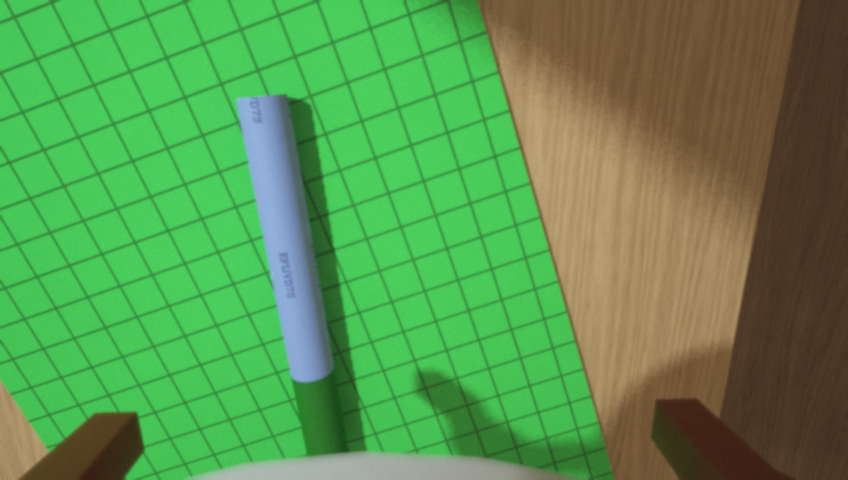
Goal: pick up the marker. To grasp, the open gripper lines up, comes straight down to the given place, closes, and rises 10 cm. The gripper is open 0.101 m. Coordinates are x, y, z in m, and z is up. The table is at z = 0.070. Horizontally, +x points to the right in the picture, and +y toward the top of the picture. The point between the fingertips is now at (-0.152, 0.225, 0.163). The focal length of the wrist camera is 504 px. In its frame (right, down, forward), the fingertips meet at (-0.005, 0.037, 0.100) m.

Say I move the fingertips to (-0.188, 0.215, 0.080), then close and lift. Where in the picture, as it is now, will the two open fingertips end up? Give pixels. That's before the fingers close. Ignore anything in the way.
(163, 307) and (446, 301)

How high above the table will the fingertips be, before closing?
0.010 m

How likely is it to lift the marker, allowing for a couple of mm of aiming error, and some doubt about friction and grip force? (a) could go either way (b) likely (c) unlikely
a
